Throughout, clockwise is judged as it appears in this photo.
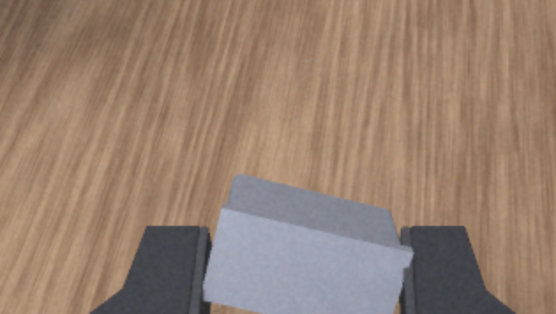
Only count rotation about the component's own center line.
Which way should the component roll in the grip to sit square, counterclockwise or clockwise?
counterclockwise
